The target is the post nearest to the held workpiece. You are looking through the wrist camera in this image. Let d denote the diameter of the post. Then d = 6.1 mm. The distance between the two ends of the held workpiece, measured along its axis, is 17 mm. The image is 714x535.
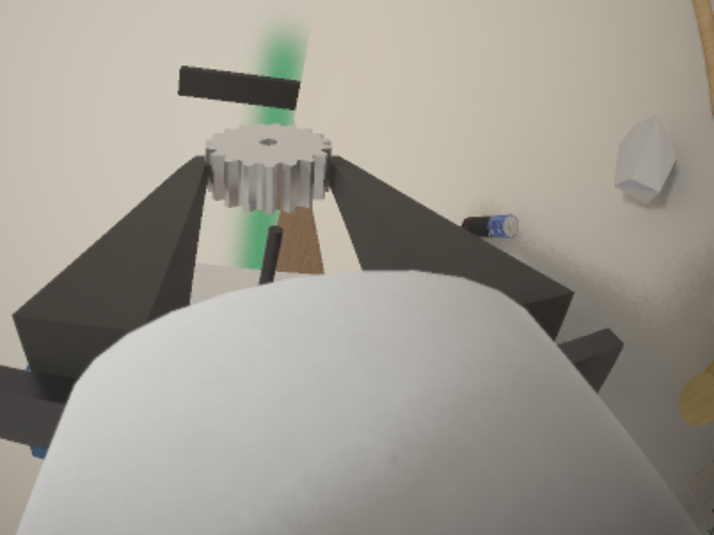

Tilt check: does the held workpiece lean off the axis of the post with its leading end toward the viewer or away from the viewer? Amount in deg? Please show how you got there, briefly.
Leading end at (268, 184)
10 mm back along its center line: (268, 159)
If it were straight, that would be at (272, 158)
The difference has a component of 0.7 px toward the viewer
At about 0.83 px/mm, that's 0.7 / 0.83 = 0.8 mm
Its back end leans asin(0.8 / 10) = 5° that way, so its leading end points away from the viewer
Answer: 5° away
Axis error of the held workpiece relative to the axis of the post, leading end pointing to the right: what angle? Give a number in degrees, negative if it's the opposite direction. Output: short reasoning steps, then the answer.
Leading end at (268, 184)
10 mm back along its center line: (268, 159)
If it were straight, that would be at (272, 158)
The difference has a component of 3.8 px to the left
At about 2.77 px/mm, that's 3.8 / 2.77 = 1.4 mm
Its back end leans asin(1.4 / 10) = 8° that way, so its leading end points to the right
Answer: +8
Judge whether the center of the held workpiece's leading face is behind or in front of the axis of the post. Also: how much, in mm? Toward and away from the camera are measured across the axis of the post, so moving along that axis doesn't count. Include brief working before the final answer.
Leading end at (268, 184), post at (276, 229)
Gap along the axis ≈ 20.5 mm
Pushed straight on, it lands at (260, 233)
Its miss has a component of 6.6 px toward the viewer
Scale that way ≈ 1.14 px/mm
Offset = 6.6 / 1.14 = 5.8 mm
Answer: 5.8 mm in front
